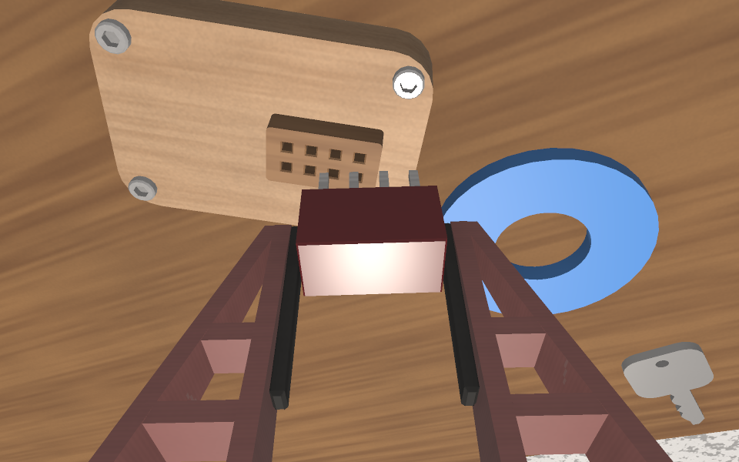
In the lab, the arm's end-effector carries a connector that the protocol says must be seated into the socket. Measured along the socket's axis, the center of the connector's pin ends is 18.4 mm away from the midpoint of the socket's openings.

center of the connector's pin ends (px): (368, 186)
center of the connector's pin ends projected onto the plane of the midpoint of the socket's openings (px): (375, 129)
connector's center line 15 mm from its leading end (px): (371, 245)
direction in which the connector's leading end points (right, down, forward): [-0.03, -0.66, 0.75]
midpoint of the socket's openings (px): (322, 162)

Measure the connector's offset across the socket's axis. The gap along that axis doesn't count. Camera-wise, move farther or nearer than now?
Farther

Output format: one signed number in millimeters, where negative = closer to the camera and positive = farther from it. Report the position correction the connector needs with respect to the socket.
10.3

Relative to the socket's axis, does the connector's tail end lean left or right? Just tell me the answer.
right

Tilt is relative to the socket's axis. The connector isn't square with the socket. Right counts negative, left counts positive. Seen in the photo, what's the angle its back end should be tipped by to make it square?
5°

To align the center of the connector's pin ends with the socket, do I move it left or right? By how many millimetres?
9.6 mm left

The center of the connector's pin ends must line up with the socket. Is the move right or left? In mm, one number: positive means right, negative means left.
-9.6
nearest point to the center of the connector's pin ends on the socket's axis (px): (309, 220)

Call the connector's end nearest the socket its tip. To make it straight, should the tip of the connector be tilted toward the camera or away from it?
The tip should be tilted 2° toward the camera.

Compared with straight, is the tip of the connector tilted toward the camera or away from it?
The tip is tilted 2° away from the camera.

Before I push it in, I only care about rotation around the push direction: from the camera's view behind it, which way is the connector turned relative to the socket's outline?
Counterclockwise

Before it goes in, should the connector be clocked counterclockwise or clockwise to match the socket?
clockwise
